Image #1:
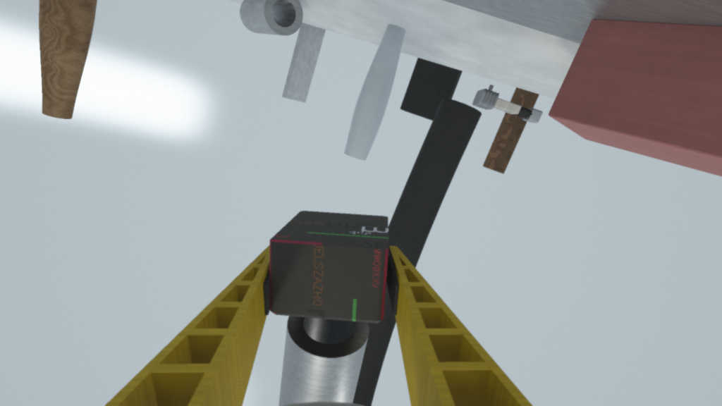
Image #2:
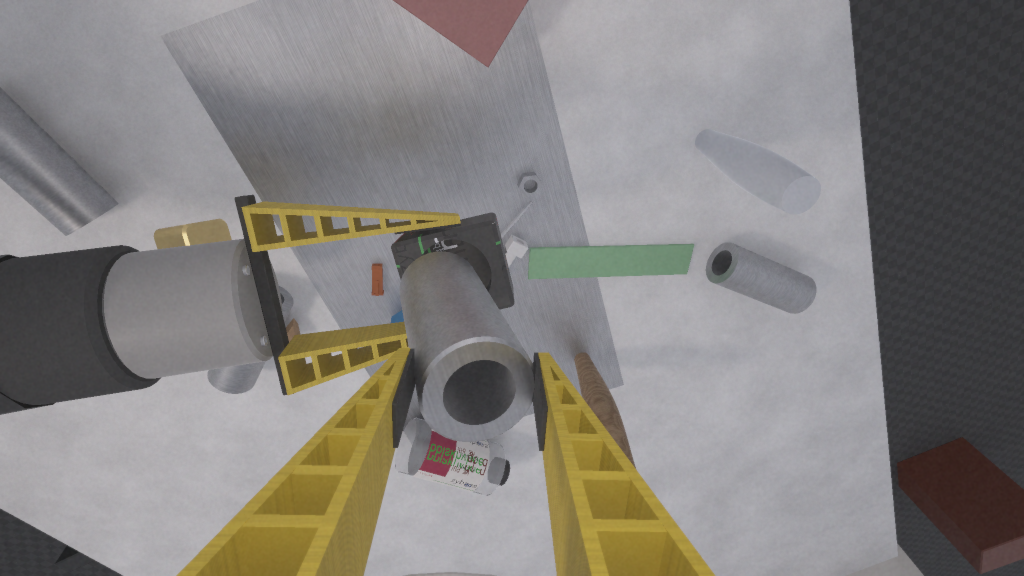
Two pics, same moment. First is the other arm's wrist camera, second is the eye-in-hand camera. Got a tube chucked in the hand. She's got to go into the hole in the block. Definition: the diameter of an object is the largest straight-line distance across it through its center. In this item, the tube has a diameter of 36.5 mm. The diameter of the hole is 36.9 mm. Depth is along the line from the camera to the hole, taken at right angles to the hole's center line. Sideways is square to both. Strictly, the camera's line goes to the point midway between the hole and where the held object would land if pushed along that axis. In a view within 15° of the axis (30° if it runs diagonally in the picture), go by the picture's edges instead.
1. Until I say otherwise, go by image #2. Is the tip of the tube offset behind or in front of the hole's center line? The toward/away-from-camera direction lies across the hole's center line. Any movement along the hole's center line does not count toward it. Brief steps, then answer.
Image #2: tip at [439, 289], hole at [453, 277]
Image #1: tip at [328, 324], hole at [334, 291]
Let g be the gap along the axis, d the offset away from image #2's camera, and s the offset to the right in image #2
s ≈ -4.0 mm
In image #2 it looks 7.5 mm out along the axis: 0.27 g + 0.96 d + 0.03 s = 7.5
In image #1 it looks 14.1 mm out along the axis: 0.9 g + 0.2 d - 0.39 s = 14.1
Solving: g = 13.0 mm, d = 4.3 mm
So: behind
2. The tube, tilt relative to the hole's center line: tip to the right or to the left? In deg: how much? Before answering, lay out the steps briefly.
Tip at [439, 289]
50 mm back along its center line: [457, 336]
If it were straight, that would be at [424, 327]
The difference has a component of 34.6 px to the right
At about 2.73 px/mm, that's 34.6 / 2.73 = 12.7 mm
Its rear end leans asin(12.7 / 50) = 15° that way, so its tip points to the left
So: 15° left
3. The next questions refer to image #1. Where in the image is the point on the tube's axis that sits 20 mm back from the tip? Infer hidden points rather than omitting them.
[323, 356]
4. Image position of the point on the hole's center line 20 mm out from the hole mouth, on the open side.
[332, 331]
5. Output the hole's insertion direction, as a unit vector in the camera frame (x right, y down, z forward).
[0.05, -0.98, -0.20]
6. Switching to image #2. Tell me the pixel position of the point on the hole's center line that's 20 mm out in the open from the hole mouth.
[449, 288]
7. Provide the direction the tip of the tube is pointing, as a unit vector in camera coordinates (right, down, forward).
[-0.27, -0.34, 0.90]
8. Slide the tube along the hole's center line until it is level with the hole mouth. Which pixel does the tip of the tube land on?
[443, 281]
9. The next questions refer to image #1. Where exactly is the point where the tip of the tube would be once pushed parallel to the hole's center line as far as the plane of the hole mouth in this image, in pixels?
[329, 297]
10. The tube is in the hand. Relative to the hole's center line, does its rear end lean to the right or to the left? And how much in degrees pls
6° left
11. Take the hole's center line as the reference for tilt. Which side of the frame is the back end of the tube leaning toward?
Left
